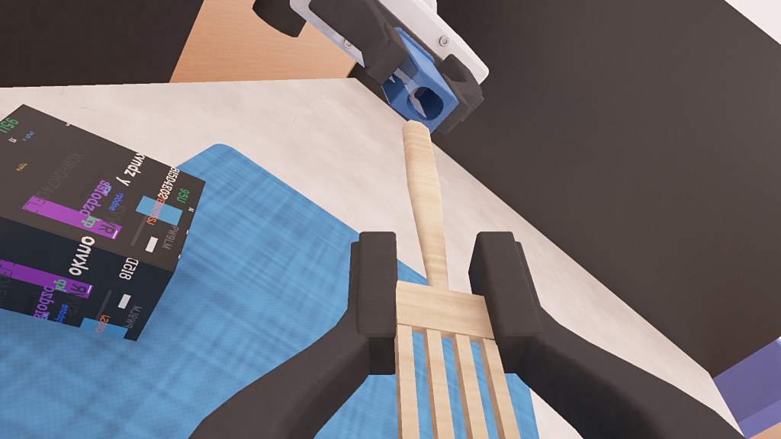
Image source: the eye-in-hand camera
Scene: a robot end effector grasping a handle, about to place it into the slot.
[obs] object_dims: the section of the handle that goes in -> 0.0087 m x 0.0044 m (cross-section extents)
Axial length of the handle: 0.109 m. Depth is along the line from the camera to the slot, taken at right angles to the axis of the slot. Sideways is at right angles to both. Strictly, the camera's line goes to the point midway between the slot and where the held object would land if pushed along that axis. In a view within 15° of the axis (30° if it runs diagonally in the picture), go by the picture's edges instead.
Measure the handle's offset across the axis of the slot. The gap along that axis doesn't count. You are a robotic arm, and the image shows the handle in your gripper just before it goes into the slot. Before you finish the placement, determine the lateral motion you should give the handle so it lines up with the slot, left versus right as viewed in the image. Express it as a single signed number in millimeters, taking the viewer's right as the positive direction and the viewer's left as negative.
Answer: +6.2 mm

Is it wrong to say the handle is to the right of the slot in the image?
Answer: Yes

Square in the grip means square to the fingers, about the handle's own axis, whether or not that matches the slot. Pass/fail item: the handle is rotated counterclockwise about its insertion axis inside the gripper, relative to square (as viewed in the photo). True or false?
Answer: False

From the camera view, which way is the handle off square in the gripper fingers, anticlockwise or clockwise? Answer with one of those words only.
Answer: clockwise

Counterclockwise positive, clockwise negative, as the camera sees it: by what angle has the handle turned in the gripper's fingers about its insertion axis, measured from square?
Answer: -15°

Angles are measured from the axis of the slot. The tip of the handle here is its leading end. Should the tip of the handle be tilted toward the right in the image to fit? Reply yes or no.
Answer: no

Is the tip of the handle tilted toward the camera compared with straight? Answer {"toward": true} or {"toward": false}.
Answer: {"toward": false}

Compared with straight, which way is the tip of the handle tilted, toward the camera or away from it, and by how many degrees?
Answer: Away from the camera, 7°

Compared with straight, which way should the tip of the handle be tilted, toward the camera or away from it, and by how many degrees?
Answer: Toward the camera, 7°

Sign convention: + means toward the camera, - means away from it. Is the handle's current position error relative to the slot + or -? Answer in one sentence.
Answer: The error is +.

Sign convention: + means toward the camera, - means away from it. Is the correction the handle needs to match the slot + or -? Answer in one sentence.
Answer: The correction is -.

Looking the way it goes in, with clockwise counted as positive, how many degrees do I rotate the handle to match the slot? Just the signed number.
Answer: +25
